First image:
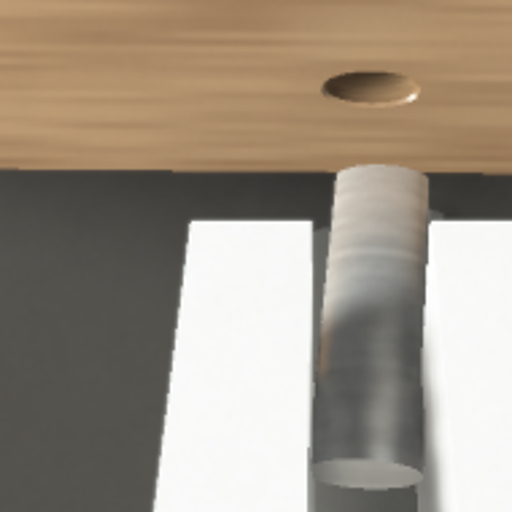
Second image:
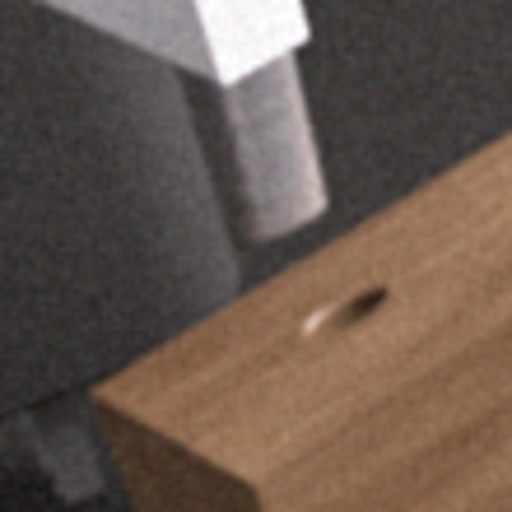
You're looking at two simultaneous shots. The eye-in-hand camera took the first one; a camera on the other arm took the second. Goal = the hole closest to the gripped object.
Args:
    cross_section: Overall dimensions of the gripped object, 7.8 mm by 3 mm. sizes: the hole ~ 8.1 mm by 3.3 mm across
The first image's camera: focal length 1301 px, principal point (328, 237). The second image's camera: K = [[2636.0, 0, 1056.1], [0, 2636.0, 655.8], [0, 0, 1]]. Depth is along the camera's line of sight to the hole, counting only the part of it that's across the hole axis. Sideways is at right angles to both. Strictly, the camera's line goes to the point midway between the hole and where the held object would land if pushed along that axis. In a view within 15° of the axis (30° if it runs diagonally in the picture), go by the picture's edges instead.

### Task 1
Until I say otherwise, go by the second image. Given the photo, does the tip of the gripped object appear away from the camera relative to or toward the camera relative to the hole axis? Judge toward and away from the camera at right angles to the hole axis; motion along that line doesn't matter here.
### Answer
Away
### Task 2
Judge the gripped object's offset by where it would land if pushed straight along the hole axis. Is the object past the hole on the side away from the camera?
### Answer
Yes
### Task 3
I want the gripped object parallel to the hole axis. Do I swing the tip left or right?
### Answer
Right
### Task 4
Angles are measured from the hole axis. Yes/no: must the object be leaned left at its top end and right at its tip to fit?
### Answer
yes
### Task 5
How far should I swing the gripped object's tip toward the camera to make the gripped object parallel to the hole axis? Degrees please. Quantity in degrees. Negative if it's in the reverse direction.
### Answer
-2
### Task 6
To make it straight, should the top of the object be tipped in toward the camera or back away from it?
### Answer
It should be tipped 2 degrees in toward the camera.
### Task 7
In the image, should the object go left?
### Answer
No
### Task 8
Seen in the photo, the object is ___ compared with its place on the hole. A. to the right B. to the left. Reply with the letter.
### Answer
B
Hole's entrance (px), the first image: (370, 89)
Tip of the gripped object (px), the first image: (382, 178)
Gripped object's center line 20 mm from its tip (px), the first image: (372, 347)
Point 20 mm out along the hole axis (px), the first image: (373, 237)
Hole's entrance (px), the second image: (346, 312)
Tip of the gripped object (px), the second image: (286, 220)
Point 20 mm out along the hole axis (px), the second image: (287, 102)
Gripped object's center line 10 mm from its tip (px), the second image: (260, 110)
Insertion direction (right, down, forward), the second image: [0.05, 0.73, 0.68]
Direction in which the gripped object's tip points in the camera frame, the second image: [0.02, 0.76, 0.65]
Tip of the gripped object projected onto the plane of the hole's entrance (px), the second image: (311, 304)
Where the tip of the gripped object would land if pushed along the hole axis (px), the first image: (380, 121)
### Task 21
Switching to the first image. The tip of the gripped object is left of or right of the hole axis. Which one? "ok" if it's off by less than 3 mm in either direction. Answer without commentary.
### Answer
ok
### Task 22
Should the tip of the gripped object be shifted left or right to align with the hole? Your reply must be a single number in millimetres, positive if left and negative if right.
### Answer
0.8
